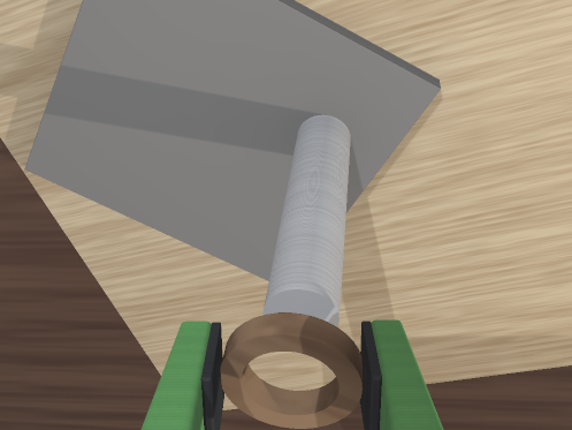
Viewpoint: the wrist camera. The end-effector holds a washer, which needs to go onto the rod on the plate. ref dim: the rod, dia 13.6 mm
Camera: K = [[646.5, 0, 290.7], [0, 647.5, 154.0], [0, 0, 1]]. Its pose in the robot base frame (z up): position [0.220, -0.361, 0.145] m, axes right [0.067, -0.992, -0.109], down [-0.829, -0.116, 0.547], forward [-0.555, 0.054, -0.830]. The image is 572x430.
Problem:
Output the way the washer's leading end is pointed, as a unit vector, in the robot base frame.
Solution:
[0.00, 0.00, -1.00]
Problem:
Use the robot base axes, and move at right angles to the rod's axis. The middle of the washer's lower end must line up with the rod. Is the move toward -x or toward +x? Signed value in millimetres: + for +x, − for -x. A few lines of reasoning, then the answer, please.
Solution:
Move to the right ≈ 0.4 mm, along [-0.01, -1.00, 0.00]
Move away from the viewer ≈ -0.8 mm, along [-1.00, 0.01, 0.00]
x: 0.4 × -0.01 + -0.8 × -1.0 = 0.8 mm
So: +0.8
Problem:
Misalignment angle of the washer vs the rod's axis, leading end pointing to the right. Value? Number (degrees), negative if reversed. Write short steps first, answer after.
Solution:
Leading end at [293, 360]
10 mm back along its center line: [286, 413]
If it were straight, that would be at [286, 413]
The difference has a component of 0.1 px to the left
At about 6.52 px/mm, that's 0.1 / 6.52 = 0.0 mm
Its back end leans asin(0.0 / 10) = 0° that way
So: 0
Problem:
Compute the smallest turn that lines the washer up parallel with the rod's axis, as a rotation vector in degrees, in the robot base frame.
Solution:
[0, 0, 0]
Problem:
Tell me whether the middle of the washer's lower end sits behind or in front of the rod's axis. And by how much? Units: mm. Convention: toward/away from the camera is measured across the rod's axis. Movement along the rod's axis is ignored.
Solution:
0.8 mm behind
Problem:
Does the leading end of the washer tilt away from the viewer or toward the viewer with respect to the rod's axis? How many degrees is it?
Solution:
0°
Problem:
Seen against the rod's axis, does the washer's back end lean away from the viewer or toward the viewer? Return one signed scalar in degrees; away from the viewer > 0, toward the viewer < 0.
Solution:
0
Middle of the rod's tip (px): [301, 317]
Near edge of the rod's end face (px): [304, 289]
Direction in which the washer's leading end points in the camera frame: [0.11, -0.54, 0.83]
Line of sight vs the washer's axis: 51°
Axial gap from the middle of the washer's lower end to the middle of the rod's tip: 8.9 mm
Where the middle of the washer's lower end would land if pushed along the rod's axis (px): [298, 319]
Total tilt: 0°
